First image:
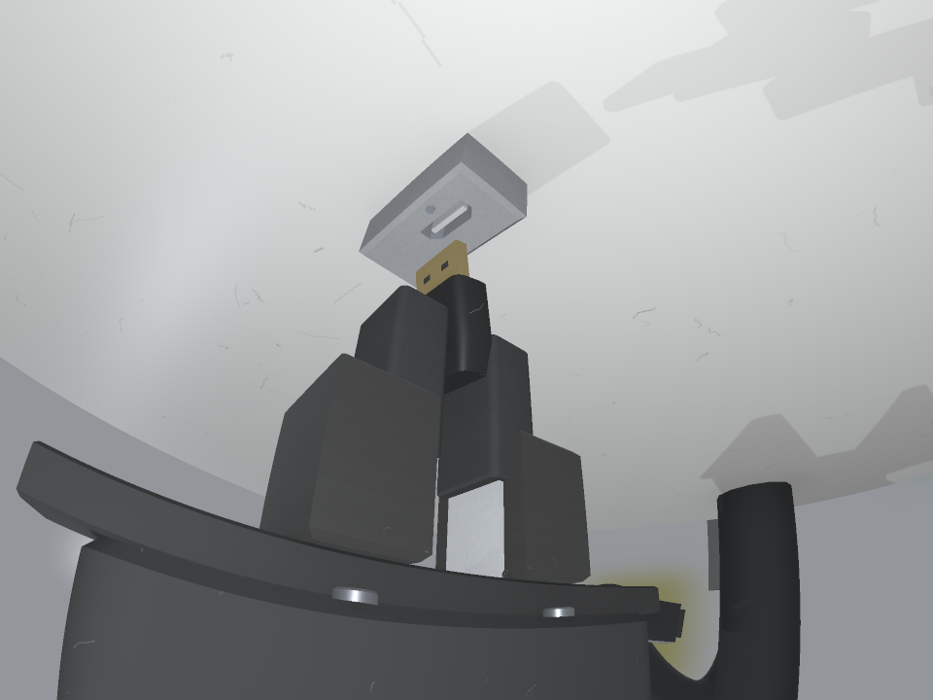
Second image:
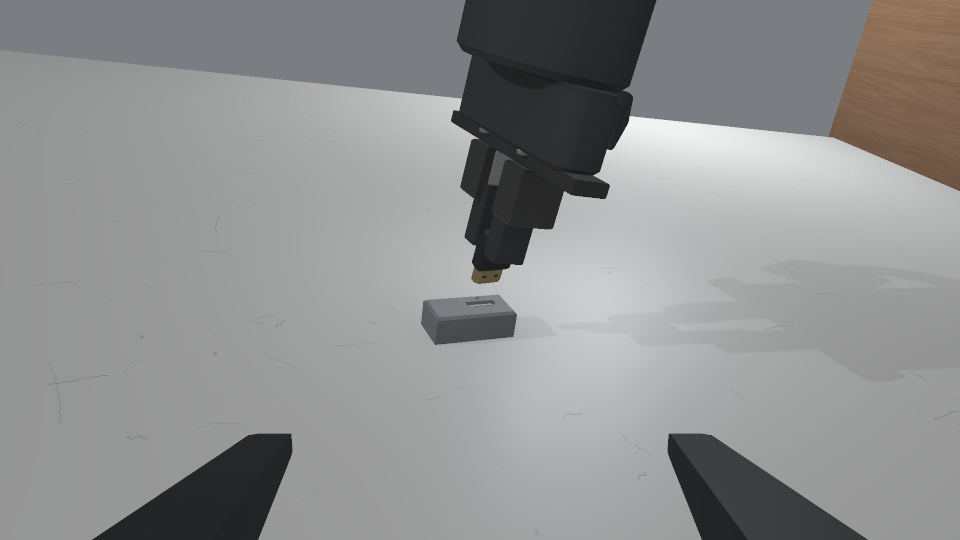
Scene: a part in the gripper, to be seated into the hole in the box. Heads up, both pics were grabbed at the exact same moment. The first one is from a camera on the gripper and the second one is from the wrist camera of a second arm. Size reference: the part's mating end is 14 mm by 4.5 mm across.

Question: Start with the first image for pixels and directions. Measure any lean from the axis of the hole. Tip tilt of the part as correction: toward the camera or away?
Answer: As correction, the tip should be tilted 8° away from the camera.
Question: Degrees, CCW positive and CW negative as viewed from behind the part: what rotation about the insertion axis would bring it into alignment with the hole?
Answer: -3°
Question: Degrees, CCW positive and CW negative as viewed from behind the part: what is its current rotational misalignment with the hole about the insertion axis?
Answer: 3°
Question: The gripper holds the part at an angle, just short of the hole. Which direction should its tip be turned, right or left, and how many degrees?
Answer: Right, 12 degrees
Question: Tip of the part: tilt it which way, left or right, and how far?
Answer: 12° to the right
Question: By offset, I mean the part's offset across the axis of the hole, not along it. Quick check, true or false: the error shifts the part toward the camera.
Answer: True
